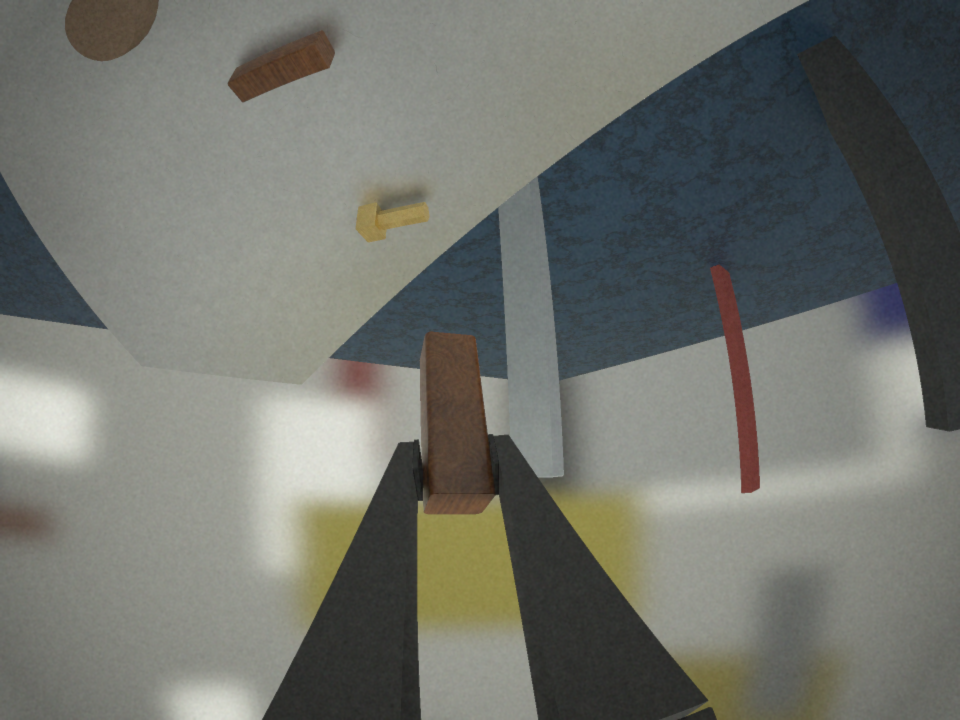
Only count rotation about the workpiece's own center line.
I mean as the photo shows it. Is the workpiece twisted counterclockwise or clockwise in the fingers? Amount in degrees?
Clockwise, 13°
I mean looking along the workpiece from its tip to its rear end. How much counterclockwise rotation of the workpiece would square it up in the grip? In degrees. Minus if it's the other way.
-13
